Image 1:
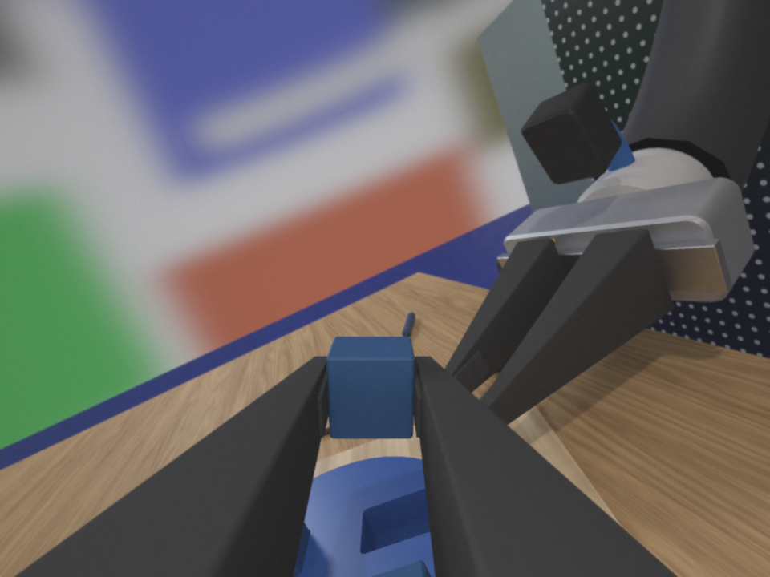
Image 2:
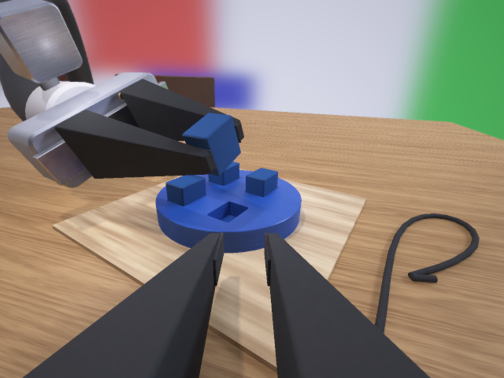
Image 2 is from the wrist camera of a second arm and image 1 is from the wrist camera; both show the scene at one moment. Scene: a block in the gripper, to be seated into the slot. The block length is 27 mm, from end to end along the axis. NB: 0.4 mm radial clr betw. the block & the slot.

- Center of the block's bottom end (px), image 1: x=372, y=422
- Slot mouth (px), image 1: x=396, y=519
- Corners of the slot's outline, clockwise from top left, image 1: x=363, y=510, x=428, y=487, x=434, y=530, x=359, y=555
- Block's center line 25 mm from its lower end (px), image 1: x=371, y=351
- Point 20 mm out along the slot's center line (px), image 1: x=373, y=473
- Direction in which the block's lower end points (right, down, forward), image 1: [0.00, 0.97, 0.24]
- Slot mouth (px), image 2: x=228, y=211
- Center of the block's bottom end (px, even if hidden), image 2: x=219, y=161
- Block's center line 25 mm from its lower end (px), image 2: x=208, y=126
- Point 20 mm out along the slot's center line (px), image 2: x=228, y=185
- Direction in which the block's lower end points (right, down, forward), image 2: [0.18, 0.72, 0.67]
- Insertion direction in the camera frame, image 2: [-0.03, 0.92, 0.40]
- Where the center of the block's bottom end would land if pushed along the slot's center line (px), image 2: x=221, y=215
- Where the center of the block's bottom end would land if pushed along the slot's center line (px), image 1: x=415, y=514
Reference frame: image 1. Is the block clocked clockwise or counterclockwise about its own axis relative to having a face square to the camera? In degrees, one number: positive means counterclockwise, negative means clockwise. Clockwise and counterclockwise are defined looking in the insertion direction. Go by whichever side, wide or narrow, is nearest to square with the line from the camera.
-2
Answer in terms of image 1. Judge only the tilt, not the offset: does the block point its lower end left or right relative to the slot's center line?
Left
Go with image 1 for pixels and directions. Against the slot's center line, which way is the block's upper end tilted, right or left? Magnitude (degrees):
Right, 21 degrees
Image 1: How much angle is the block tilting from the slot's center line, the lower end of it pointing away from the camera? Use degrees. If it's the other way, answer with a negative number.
7
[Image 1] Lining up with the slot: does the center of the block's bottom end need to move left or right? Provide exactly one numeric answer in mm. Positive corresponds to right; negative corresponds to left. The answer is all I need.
-6.7
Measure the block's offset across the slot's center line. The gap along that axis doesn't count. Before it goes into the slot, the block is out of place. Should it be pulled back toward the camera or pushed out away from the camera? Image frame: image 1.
Pushed out
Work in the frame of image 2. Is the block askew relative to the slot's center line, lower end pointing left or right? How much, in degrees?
Right, 14 degrees
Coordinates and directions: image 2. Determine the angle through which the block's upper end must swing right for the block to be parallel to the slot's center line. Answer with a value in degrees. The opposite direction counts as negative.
14
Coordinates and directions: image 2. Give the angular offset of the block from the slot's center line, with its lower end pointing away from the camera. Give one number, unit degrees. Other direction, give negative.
18
